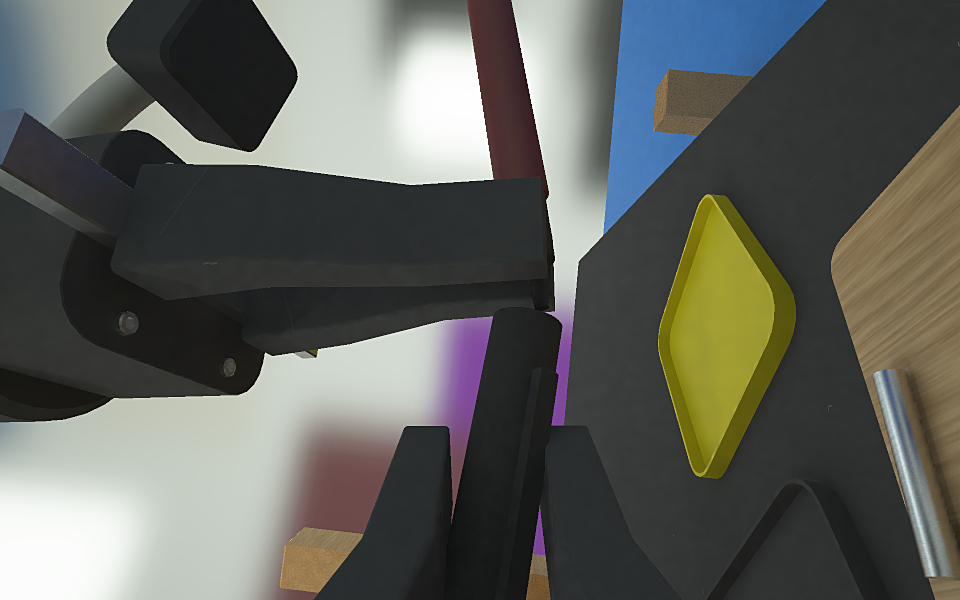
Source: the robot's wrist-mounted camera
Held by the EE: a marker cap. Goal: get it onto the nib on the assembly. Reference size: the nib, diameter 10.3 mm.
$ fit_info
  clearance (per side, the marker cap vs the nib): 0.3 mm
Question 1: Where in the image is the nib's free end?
[542, 308]
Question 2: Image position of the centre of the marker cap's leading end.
[527, 320]
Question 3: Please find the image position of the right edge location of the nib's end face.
[549, 307]
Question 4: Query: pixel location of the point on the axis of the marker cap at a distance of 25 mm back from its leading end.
[506, 440]
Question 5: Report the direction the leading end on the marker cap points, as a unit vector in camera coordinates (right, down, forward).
[0.19, -0.91, 0.37]
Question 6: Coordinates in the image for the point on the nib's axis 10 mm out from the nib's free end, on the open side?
[549, 353]
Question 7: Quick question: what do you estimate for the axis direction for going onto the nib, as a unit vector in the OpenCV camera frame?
[-0.12, -0.91, 0.39]
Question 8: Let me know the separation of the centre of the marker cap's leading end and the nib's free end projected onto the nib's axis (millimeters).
2.5 mm
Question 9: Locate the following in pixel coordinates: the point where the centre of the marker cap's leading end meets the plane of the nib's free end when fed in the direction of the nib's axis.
[526, 309]
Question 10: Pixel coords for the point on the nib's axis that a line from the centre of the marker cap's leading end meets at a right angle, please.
[543, 319]
